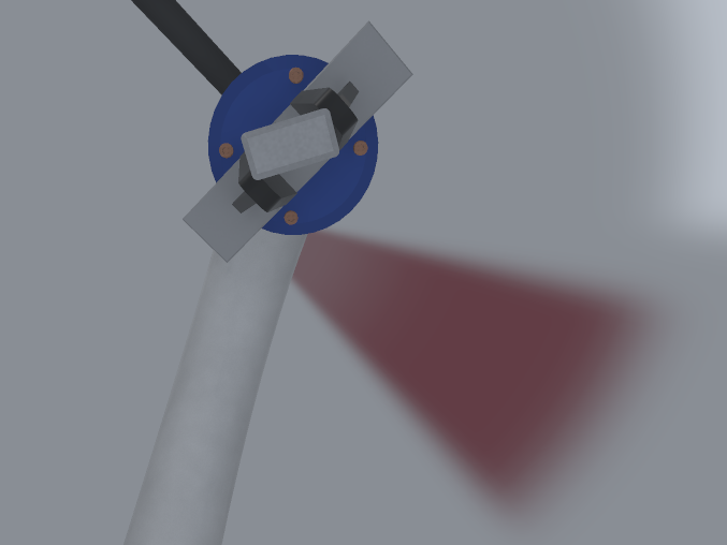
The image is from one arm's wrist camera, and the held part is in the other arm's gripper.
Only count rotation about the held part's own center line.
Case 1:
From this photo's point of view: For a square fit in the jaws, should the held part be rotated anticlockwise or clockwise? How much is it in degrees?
Anticlockwise, 28°
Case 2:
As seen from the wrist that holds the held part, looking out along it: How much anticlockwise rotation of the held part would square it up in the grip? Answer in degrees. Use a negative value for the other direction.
-28
